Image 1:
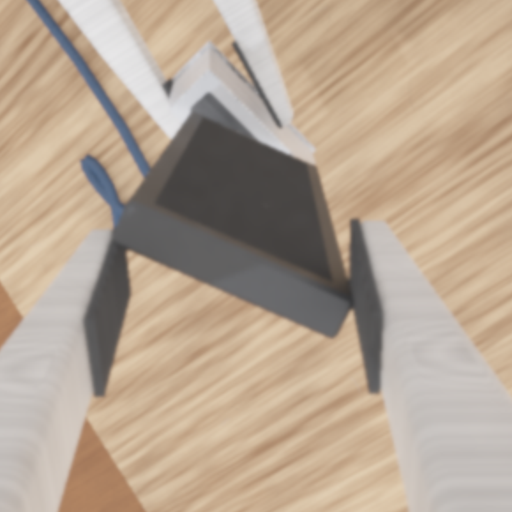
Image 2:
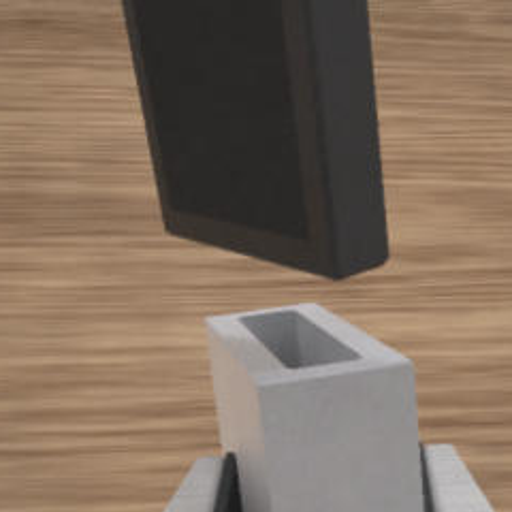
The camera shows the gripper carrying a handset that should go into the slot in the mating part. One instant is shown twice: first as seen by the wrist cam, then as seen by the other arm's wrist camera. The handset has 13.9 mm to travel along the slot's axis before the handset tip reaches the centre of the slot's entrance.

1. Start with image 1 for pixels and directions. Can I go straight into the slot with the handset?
Not yet. Tilt the handset's back end 3 degrees right and 8 degrees away from the camera, pivoting on its tip. Roll it 22 degrees clockwise, as seen from its back end. Move the handset 1.1 mm left and 3.2 mm away from the camera. Then guide it straight in.

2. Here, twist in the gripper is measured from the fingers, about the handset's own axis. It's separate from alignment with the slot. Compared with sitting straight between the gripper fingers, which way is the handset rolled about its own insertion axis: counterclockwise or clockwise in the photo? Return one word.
clockwise

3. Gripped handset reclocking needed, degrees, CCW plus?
+26°
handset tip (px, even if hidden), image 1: [249, 150]
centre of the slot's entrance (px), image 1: [246, 147]
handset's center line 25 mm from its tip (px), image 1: [247, 164]
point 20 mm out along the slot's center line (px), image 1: [248, 165]
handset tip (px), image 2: [266, 248]
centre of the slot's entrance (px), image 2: [291, 335]
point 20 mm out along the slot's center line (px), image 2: [277, 204]
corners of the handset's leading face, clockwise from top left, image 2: [170, 235], [210, 223], [384, 265], [337, 281]
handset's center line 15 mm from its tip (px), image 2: [251, 146]
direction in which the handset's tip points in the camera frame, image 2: [0.13, 0.87, 0.48]
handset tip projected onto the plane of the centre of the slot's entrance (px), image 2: [276, 339]
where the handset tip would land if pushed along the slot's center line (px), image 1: [248, 139]

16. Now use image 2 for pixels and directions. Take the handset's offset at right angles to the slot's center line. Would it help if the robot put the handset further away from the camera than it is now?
Yes
